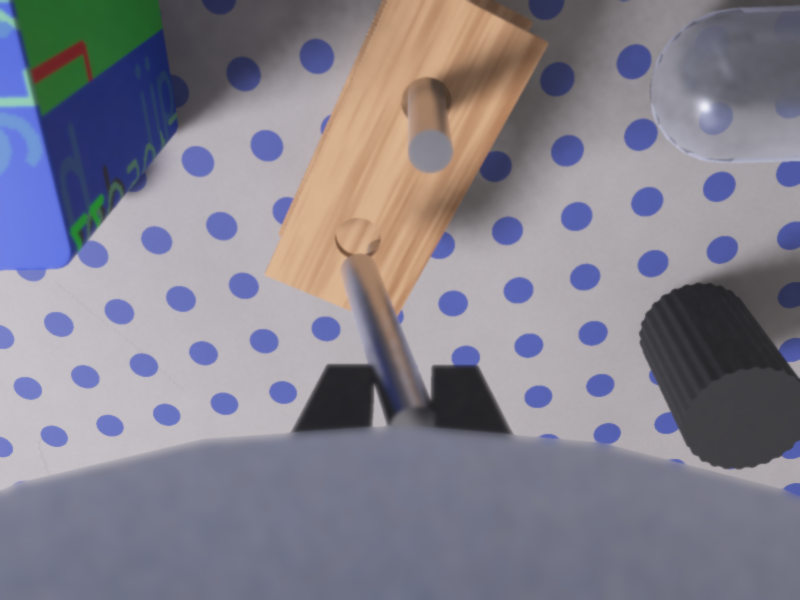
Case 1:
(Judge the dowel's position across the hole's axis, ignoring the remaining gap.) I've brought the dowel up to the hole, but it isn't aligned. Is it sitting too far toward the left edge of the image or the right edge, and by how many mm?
The right edge, 0.7 mm
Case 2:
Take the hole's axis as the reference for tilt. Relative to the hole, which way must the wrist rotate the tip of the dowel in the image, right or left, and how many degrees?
Right, 12 degrees
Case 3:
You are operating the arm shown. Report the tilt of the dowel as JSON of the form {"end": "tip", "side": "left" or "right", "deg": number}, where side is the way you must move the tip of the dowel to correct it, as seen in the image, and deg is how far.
{"end": "tip", "side": "right", "deg": 12}
